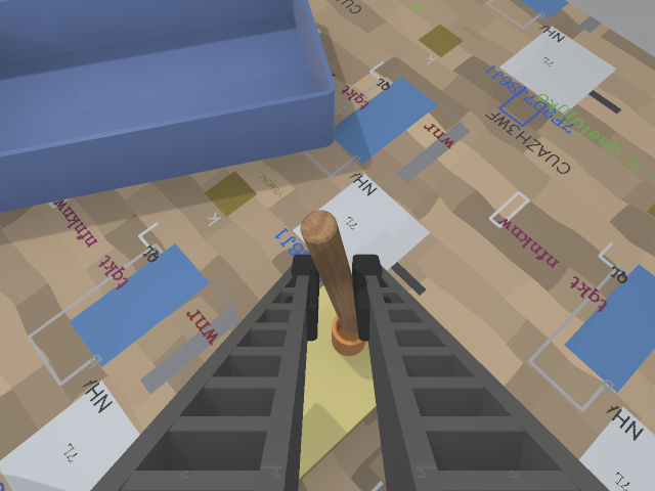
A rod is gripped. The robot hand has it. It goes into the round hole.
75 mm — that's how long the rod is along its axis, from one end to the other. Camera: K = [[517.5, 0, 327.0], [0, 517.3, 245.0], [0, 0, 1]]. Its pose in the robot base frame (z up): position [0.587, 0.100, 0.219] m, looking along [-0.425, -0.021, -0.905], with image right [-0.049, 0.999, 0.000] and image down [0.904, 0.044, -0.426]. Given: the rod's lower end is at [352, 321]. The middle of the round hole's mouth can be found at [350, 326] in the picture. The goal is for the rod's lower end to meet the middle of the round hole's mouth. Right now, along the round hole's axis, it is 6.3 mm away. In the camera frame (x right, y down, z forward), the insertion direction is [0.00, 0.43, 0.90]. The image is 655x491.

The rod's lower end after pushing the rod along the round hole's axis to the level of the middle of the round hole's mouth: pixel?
[352, 326]
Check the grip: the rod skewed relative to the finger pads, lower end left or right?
Right
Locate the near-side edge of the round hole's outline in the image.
[348, 340]
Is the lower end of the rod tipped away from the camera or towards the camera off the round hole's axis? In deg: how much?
Away, 2 deg
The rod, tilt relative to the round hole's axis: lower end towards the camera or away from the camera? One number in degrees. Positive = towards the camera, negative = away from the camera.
-2
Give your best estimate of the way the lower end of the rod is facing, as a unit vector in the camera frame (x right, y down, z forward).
[0.15, 0.42, 0.90]
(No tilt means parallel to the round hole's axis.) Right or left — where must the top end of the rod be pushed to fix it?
It must be pushed to the right.
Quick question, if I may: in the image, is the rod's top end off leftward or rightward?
It is off 8° leftward.
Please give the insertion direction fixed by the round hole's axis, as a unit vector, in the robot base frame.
[0.00, 0.00, -1.00]
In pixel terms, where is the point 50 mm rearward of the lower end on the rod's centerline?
[333, 268]
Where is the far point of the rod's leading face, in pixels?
[354, 312]
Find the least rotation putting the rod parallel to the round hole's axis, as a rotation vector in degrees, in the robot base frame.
[-8, -1, 0]
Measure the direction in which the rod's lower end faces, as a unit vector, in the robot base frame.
[-0.01, 0.15, -0.99]
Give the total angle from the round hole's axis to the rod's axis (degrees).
8 deg
